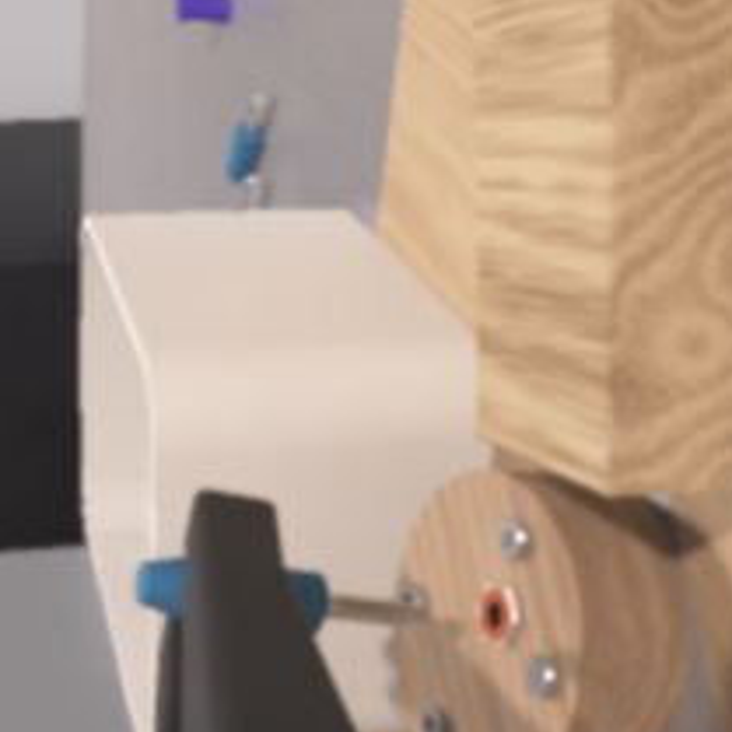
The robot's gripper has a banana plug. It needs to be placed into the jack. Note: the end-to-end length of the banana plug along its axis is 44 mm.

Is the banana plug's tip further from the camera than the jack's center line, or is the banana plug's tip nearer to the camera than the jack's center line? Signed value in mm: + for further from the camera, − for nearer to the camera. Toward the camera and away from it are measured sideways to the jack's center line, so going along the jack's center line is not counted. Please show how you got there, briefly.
Leading end at (423, 617), jack at (494, 615)
Gap along the axis ≈ 13.0 mm
Pushed straight in, it lands at (495, 615)
Its miss has a component of 0.4 px nearer to the camera
Scale that way ≈ 3.71 px/mm
Offset = 0.4 / 3.71 = 0.1 mm
Answer: -0.1
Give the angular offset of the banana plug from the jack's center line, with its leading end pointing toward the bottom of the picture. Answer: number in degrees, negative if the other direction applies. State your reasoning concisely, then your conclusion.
Leading end at (423, 617)
30 mm back along its center line: (237, 594)
If it were straight, that would be at (239, 621)
The difference has a component of 27.1 px toward the top of the picture
At about 7.19 px/mm, that's 27.1 / 7.19 = 3.8 mm
Its back end leans asin(3.8 / 30) = 7° that way, so its leading end points toward the bottom of the picture
Answer: 7
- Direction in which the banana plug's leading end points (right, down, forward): [0.93, 0.13, 0.35]
